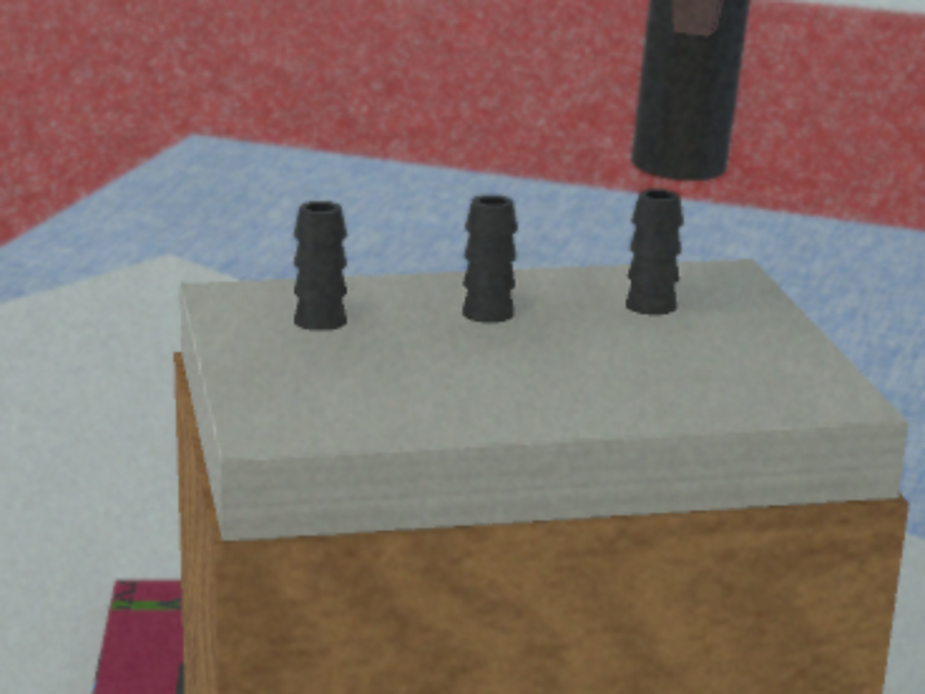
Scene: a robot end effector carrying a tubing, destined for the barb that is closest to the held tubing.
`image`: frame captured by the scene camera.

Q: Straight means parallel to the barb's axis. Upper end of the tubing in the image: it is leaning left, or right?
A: right
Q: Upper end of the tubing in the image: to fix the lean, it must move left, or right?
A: left
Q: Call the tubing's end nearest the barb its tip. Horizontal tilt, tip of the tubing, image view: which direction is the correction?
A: Right
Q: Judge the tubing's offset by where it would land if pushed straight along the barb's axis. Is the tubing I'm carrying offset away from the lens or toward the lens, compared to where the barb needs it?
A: It's offset toward the lens.
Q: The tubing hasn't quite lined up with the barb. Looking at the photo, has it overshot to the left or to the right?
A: It has overshot to the right.
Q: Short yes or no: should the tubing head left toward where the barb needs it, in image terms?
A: Yes
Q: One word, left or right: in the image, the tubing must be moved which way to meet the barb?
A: left
